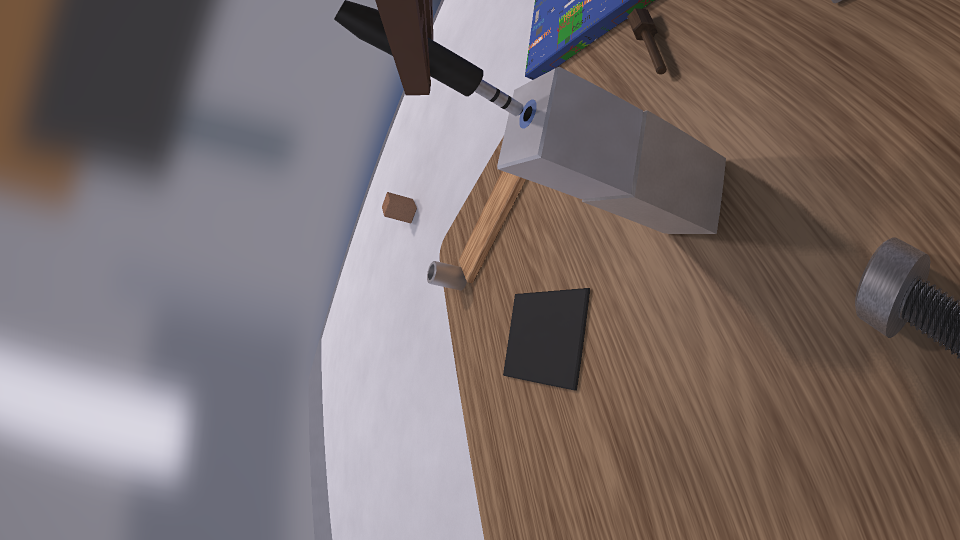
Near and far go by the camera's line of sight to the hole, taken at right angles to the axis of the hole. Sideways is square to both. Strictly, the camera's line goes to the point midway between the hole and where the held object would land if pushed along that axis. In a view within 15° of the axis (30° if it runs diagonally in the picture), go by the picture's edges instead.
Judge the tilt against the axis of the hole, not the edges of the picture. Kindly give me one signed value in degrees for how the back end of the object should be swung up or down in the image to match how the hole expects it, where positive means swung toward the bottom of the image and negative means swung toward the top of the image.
+9°
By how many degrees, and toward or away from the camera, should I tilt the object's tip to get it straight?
2 degrees, toward the camera.
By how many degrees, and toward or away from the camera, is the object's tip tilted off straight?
2 degrees, away from the camera.
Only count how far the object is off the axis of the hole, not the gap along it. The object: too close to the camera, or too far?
Too far
